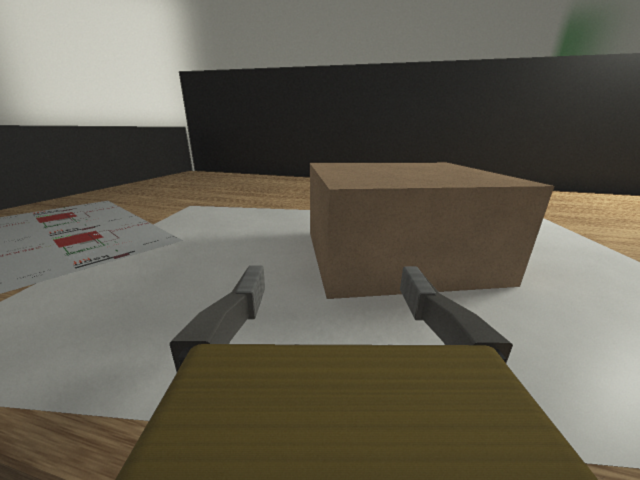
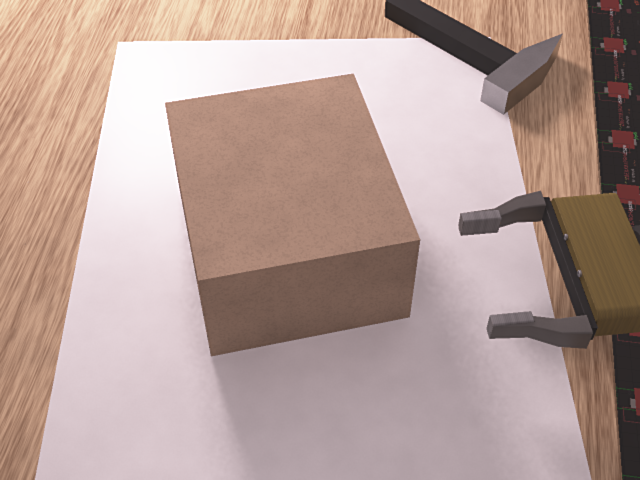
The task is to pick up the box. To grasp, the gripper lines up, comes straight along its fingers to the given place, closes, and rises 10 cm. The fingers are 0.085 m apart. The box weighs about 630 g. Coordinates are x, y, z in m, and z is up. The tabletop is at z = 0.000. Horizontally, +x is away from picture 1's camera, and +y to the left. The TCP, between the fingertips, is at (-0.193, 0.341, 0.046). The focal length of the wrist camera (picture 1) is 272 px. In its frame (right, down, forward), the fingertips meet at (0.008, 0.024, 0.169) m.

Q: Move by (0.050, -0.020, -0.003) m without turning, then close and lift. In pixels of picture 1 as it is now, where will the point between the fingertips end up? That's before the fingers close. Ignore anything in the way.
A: (355, 249)

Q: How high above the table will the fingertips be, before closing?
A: 0.043 m

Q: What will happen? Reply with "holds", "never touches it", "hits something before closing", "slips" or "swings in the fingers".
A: slips

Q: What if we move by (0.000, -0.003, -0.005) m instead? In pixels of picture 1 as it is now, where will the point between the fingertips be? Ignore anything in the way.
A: (338, 284)

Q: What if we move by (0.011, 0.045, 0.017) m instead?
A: (261, 245)

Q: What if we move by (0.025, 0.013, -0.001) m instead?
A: (312, 260)

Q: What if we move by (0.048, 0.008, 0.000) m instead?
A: (320, 246)
